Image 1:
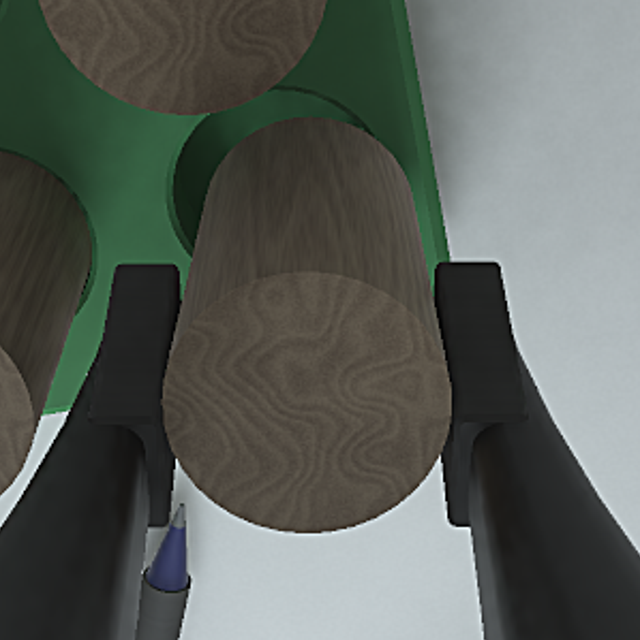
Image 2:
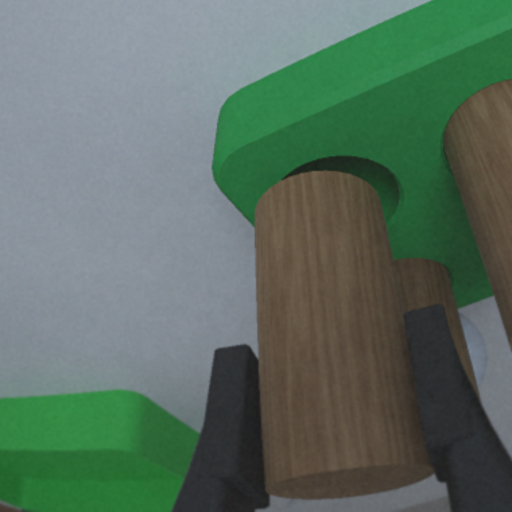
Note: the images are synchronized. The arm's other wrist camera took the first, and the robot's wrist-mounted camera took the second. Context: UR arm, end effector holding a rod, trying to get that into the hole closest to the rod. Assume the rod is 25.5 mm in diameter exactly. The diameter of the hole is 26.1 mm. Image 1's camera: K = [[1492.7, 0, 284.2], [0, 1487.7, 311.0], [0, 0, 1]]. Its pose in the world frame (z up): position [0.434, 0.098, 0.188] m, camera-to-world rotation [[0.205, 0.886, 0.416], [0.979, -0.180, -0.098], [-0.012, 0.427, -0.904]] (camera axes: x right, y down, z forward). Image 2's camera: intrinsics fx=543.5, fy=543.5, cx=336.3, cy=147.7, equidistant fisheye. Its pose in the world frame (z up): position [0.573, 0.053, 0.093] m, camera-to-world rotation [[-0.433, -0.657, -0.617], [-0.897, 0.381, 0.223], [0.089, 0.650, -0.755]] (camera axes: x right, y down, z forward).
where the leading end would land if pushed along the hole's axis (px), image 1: [309, 210]
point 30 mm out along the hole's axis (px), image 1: [273, 297]
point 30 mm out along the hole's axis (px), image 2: [353, 333]
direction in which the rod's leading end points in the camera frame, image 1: [0.02, -0.37, 0.93]
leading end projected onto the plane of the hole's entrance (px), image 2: [317, 203]

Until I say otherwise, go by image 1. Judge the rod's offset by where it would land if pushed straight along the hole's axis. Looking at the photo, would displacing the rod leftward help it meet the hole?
Yes

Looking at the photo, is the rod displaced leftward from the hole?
No

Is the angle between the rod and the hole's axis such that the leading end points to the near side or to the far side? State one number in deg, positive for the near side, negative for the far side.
-4

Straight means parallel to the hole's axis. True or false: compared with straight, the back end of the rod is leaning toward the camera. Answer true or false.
true

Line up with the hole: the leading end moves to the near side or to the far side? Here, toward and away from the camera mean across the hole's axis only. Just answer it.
near side

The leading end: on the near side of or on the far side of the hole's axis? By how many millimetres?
far side, 2.0 mm
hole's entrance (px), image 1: [278, 194]
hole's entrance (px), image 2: [337, 206]
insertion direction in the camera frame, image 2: [-0.09, -0.65, 0.75]

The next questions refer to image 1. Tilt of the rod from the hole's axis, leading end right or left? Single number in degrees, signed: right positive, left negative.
0
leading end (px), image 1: [309, 219]
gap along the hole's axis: 3.1 mm
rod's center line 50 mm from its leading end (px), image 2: [349, 466]
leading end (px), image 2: [318, 214]

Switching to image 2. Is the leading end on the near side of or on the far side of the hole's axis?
near side
